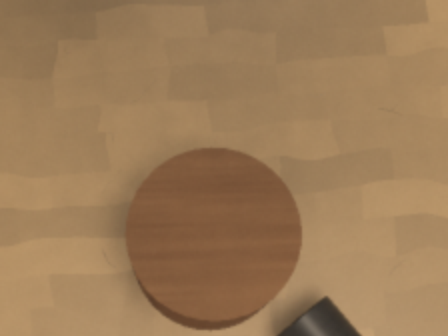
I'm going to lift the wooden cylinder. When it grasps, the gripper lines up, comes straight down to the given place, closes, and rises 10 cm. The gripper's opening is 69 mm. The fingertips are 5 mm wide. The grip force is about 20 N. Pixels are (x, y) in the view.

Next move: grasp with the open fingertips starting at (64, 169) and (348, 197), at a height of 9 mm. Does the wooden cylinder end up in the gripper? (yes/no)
no
